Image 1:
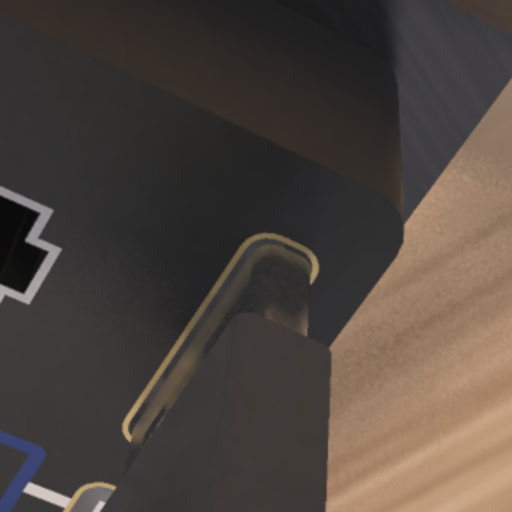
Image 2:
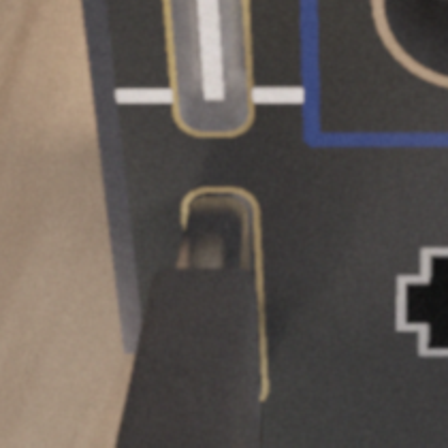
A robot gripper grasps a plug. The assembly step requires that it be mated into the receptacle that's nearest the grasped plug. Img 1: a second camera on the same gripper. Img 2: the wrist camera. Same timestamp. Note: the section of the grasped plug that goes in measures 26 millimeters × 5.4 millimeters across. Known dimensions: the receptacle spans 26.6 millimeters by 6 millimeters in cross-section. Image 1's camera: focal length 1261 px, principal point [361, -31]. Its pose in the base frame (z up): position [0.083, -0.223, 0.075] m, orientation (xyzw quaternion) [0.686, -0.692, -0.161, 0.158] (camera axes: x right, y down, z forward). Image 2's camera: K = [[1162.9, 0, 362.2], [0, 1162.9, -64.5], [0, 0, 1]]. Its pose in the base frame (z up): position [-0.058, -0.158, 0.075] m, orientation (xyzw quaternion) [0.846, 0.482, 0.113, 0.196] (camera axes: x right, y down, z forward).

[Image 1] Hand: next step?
It's lined up and straight, so push it straight in.
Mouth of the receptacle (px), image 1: [216, 350]
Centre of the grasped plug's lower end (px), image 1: [219, 352]
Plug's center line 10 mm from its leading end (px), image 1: [205, 441]
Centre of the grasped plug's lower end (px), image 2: [224, 304]
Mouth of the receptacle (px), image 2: [226, 303]
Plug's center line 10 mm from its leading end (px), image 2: [212, 387]
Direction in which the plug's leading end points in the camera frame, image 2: [-0.01, -0.44, 0.90]
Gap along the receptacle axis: 0 mm
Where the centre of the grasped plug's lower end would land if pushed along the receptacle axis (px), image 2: [224, 303]
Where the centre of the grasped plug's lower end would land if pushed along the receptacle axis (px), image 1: [219, 351]
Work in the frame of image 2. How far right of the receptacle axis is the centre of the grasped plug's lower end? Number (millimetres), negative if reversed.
0
